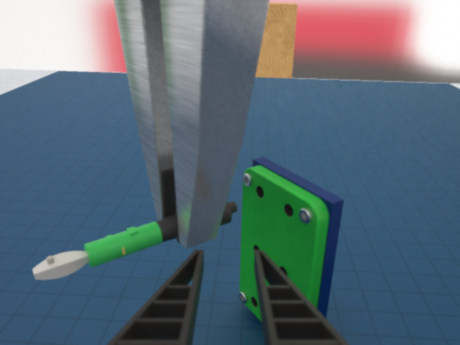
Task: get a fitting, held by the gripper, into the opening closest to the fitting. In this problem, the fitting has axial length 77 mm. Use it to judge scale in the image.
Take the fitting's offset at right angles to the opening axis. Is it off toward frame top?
No

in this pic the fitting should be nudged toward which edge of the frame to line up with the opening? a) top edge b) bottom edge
a

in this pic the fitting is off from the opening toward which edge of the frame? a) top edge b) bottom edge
b

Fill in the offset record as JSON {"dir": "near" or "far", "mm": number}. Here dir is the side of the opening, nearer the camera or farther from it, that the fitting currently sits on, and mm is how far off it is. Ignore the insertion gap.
{"dir": "near", "mm": 2.4}

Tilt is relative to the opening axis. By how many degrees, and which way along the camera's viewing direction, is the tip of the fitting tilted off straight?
3° toward the camera
